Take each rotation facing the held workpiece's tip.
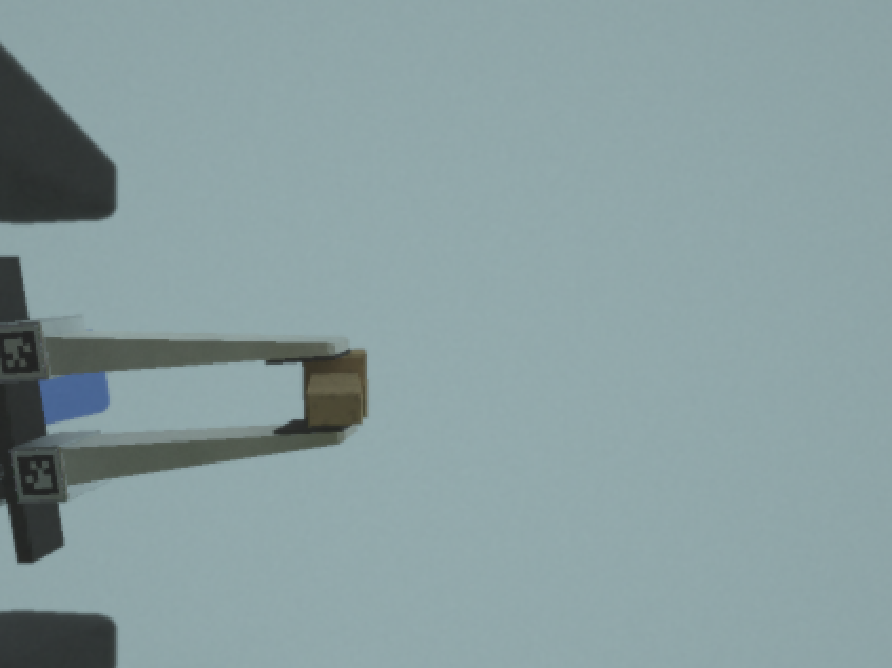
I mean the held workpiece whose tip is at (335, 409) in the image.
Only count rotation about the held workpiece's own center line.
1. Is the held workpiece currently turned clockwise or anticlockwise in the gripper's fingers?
clockwise
